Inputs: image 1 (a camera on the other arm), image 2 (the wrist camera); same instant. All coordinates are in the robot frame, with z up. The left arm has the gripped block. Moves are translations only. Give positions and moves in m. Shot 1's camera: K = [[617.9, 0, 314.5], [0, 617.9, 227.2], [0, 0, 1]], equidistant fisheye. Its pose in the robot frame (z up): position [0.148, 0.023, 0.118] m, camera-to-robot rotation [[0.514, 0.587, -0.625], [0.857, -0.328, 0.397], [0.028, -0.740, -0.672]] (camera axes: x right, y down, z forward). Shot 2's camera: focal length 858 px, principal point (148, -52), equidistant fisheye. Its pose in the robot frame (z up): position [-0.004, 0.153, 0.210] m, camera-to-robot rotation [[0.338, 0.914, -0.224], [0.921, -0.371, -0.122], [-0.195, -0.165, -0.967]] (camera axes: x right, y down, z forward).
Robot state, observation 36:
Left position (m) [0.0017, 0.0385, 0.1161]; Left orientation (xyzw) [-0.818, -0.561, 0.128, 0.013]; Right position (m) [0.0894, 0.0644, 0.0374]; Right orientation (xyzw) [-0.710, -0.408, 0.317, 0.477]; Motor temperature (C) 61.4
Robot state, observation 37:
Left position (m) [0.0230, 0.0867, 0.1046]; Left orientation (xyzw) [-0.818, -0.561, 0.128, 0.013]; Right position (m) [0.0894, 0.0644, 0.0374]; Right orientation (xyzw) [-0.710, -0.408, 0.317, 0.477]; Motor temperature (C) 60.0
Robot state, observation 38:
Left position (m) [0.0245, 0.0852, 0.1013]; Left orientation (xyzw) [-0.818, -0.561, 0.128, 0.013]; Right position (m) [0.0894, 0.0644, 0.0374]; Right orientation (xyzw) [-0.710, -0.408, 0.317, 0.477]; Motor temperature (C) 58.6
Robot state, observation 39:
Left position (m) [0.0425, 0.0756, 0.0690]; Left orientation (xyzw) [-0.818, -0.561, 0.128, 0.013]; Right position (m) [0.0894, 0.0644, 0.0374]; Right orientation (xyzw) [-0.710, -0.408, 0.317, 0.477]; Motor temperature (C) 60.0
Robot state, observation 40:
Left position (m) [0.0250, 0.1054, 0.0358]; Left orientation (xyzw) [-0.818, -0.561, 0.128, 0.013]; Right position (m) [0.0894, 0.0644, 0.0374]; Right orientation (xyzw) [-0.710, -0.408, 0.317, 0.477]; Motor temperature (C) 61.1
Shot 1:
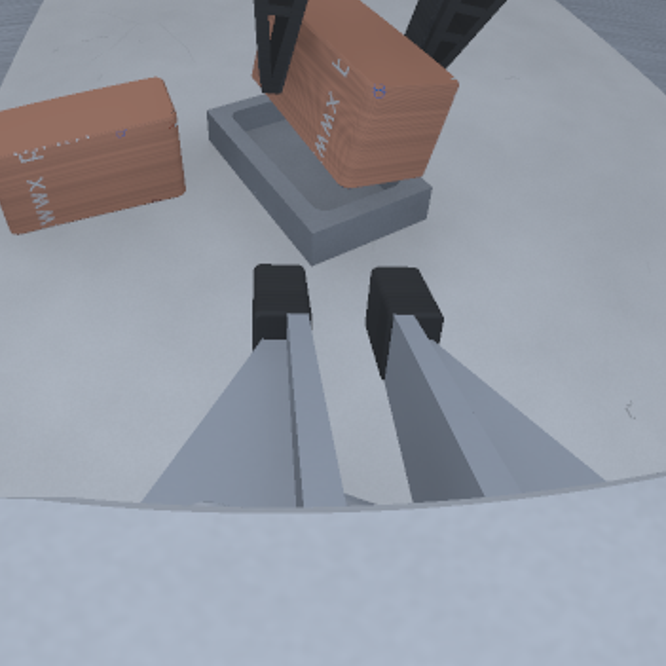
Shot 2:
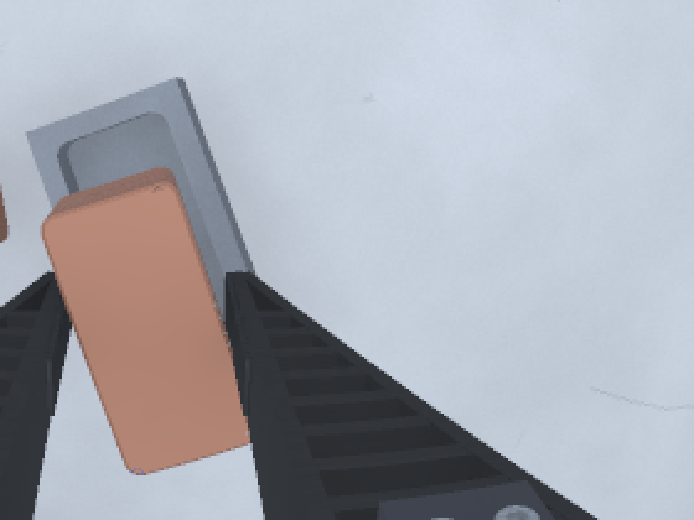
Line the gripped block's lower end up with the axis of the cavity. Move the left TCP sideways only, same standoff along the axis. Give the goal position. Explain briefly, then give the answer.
Now at [0.0250, 0.1054, 0.0358]
Move by [-0.0113, 0.0002, 0.0000]
x: 0.0250 - 0.0113 = 0.0137
y: 0.1054 + 0.0002 = 0.1056
z: 0.0358 + 0.0000 = 0.0358
Answer: [0.0137, 0.1056, 0.0358]
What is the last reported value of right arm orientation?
[-0.710, -0.408, 0.317, 0.477]
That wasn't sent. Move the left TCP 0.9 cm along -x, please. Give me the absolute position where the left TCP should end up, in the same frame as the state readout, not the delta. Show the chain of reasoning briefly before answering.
Now at [0.0250, 0.1054, 0.0358]
Move by [-0.0090, 0.0000, 0.0000]
x: 0.0250 - 0.0090 = 0.0160
y: 0.1054 + 0.0000 = 0.1054
z: 0.0358 + 0.0000 = 0.0358
Answer: [0.0160, 0.1054, 0.0358]
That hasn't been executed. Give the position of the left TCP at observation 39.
[0.0425, 0.0756, 0.0690]
